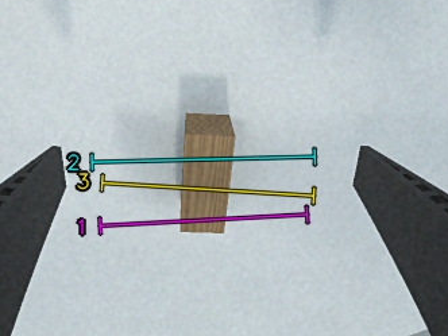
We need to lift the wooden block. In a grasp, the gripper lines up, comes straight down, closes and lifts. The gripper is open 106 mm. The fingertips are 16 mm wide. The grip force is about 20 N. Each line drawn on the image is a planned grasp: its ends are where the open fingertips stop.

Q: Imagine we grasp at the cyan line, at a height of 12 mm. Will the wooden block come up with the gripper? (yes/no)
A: yes
